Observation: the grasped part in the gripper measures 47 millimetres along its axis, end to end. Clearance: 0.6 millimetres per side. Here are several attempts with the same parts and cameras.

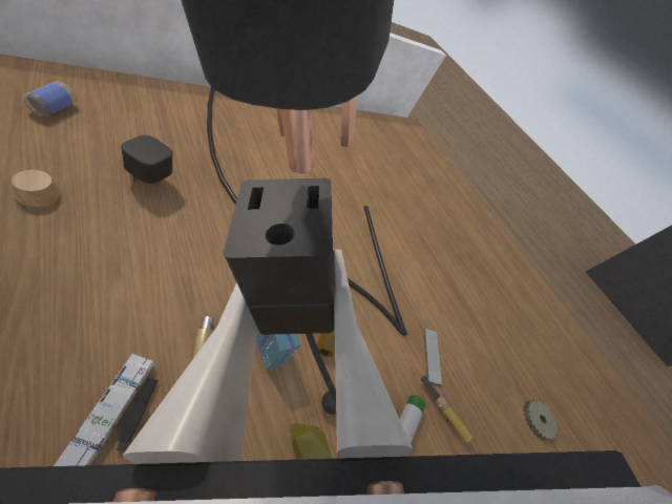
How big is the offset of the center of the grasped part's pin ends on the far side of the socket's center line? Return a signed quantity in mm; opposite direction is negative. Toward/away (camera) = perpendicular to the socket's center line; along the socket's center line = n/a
5.8
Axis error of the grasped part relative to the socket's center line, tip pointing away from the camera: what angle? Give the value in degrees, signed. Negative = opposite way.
3
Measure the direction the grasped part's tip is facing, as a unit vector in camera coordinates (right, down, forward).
[-0.01, 0.60, 0.80]
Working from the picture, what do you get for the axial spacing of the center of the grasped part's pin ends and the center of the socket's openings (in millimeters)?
11.0 mm

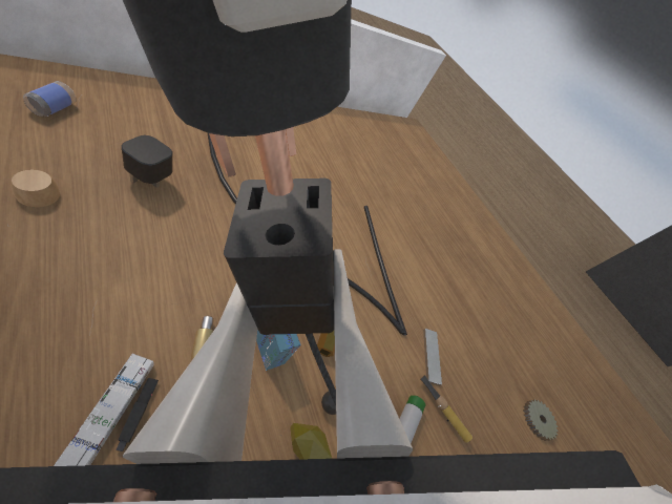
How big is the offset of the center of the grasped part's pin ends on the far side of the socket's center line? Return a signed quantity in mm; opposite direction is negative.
2.1
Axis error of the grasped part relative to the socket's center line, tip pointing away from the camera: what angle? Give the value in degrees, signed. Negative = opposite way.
0
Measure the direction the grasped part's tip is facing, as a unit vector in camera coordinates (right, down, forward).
[0.01, 0.63, 0.78]
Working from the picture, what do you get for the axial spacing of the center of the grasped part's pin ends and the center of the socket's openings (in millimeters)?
9.4 mm

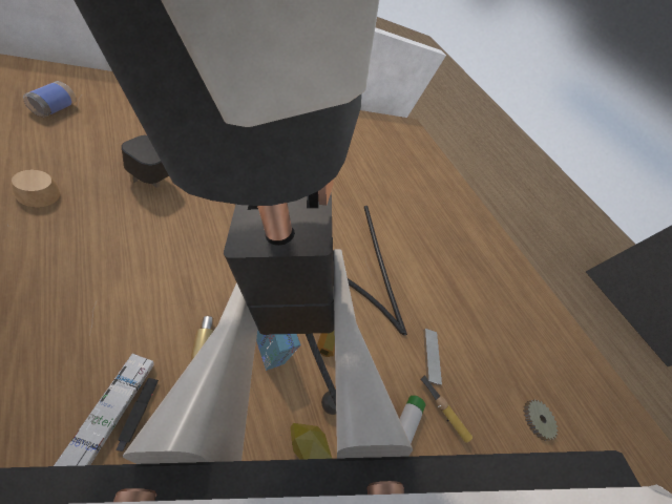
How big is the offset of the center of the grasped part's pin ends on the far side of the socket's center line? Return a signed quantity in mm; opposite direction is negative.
-4.5
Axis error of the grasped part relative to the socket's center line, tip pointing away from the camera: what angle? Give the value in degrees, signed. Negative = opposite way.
2
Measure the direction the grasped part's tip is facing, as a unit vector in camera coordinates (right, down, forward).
[0.01, 0.60, 0.80]
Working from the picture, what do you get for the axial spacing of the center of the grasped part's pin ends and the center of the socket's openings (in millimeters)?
5.1 mm

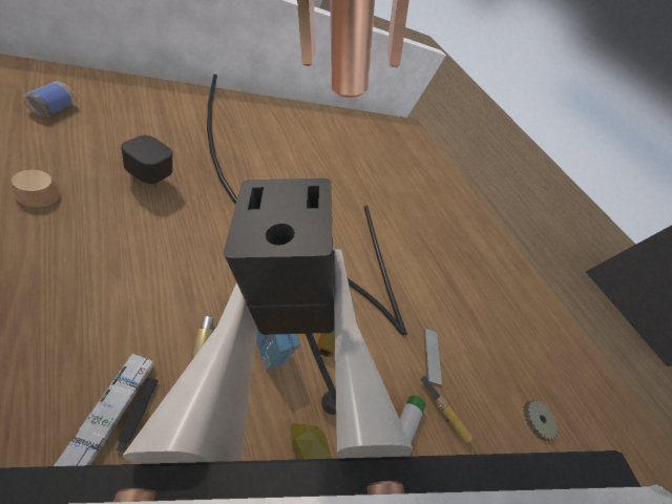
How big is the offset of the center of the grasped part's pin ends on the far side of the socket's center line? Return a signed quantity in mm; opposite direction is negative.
-2.0
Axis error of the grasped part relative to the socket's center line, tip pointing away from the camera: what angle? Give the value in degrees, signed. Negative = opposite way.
-1
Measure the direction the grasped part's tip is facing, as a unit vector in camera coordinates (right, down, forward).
[0.00, 0.64, 0.77]
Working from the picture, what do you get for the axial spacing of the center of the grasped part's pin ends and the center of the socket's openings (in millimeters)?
28.0 mm

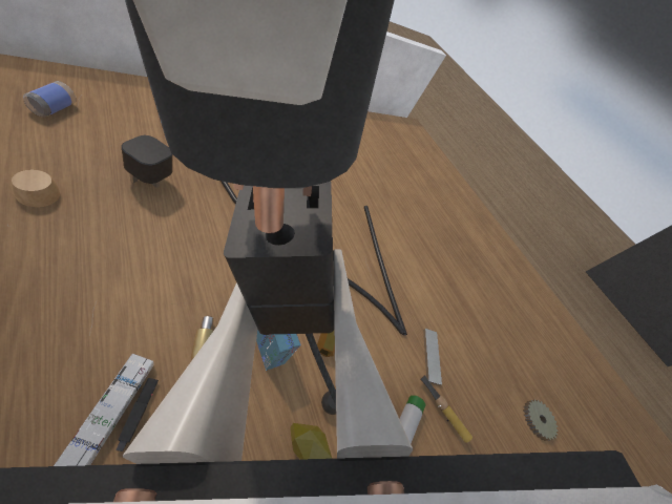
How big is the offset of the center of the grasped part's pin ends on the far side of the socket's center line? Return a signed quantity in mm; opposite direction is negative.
-4.1
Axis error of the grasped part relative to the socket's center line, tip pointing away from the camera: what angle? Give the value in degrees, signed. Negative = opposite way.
3
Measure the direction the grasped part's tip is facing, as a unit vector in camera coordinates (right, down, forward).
[-0.15, 0.62, 0.77]
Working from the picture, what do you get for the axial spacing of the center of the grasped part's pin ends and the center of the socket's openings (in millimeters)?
7.3 mm

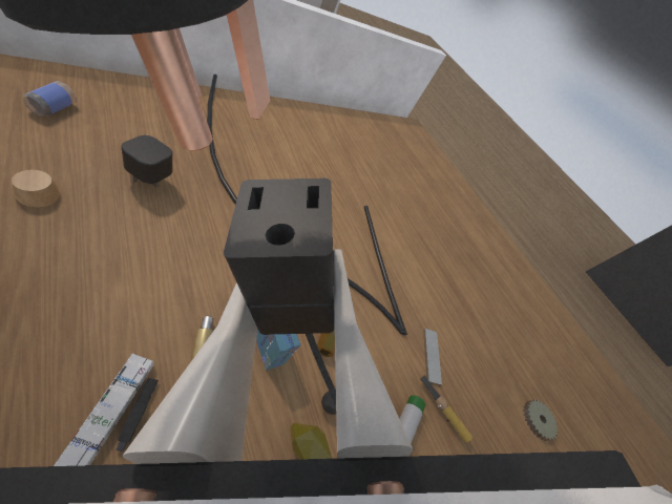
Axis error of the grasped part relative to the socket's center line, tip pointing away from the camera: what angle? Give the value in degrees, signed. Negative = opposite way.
0
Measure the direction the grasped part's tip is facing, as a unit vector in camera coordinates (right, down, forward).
[0.01, 0.63, 0.78]
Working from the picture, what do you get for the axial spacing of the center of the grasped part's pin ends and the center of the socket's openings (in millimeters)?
20.4 mm

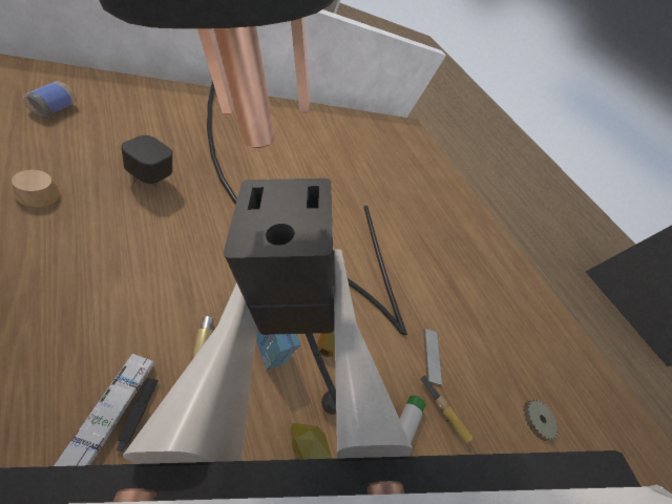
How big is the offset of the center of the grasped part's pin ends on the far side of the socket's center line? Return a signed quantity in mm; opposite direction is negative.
0.0
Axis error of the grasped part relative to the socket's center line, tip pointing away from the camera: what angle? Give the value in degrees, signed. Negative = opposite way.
0
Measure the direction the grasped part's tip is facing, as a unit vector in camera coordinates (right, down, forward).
[0.01, 0.63, 0.78]
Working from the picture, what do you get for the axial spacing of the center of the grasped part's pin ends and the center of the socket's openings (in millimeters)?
20.7 mm

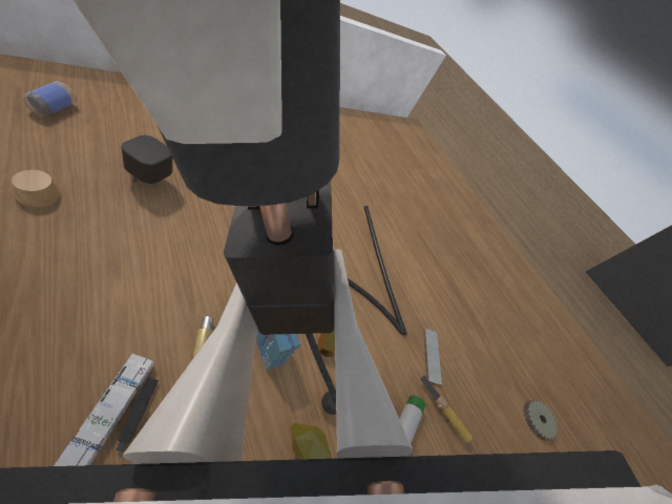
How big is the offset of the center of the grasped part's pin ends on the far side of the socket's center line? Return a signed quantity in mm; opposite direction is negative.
-0.2
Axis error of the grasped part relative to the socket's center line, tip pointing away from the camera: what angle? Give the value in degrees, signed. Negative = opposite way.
0
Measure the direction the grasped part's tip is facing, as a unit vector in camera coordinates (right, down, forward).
[0.01, 0.63, 0.78]
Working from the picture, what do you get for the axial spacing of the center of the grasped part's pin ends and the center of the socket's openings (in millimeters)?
0.2 mm
